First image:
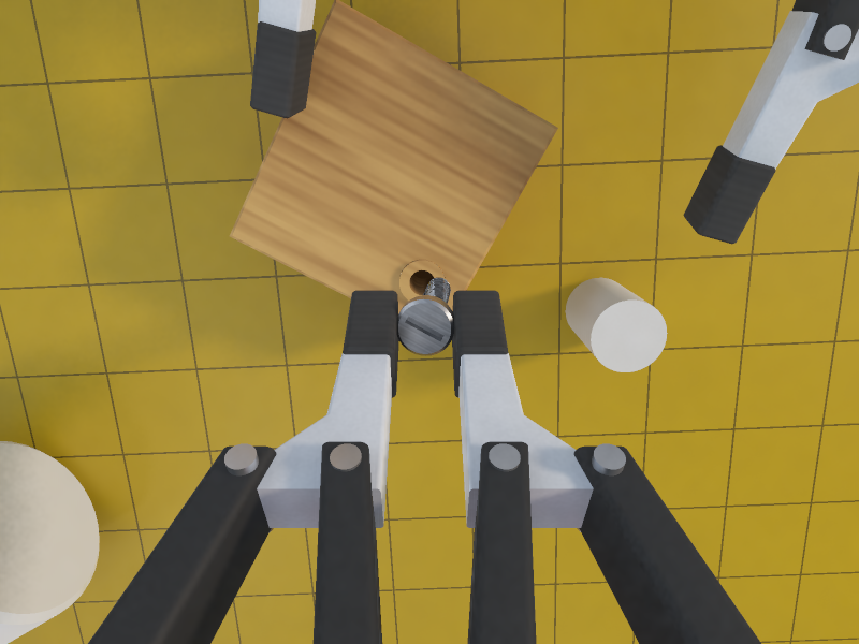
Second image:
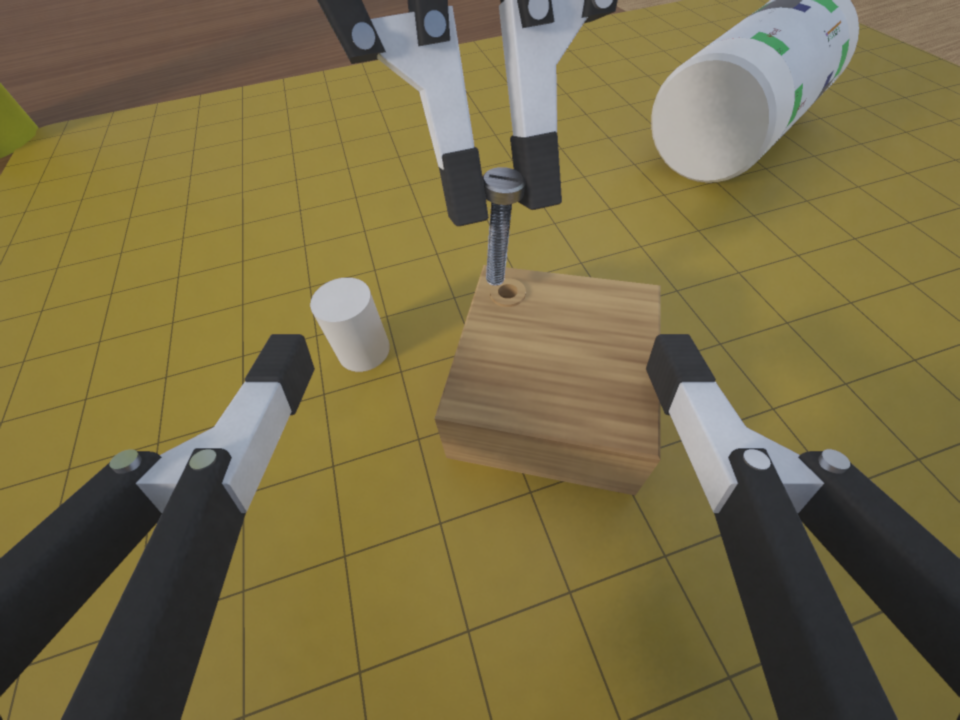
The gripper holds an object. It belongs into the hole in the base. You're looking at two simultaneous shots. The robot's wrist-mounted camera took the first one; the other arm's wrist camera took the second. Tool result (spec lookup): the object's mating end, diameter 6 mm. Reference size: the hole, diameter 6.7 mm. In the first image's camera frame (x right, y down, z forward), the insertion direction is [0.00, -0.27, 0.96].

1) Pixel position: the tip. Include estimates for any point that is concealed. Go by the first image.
(439, 288)

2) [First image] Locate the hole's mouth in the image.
(422, 282)

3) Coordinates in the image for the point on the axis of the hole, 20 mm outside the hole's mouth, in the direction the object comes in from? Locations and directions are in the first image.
(421, 301)

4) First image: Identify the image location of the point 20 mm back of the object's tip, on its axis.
(431, 308)

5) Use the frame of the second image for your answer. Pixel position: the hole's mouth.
(507, 291)

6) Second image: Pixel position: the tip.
(495, 279)

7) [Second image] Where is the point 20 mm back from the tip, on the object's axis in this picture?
(499, 228)

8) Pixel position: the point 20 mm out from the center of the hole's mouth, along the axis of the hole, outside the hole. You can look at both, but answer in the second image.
(507, 244)

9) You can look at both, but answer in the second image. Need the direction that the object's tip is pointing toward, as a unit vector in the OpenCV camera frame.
[-0.04, 0.60, 0.80]

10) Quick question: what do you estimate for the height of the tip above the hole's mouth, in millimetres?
6.5 mm

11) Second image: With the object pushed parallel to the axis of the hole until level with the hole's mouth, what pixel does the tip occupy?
(495, 293)

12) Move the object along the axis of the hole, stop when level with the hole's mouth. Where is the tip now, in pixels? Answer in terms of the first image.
(438, 283)

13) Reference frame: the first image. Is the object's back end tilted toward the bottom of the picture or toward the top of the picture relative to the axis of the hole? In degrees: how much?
0°

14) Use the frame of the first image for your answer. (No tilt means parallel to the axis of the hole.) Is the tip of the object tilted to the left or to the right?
The tip is tilted to the right.

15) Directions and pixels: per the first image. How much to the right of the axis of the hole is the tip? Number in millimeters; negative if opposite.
4.2

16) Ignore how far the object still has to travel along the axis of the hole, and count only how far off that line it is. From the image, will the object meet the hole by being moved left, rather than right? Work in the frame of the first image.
Yes

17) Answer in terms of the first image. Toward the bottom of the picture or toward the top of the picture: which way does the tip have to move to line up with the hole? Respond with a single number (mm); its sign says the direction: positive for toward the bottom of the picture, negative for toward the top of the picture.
-0.1
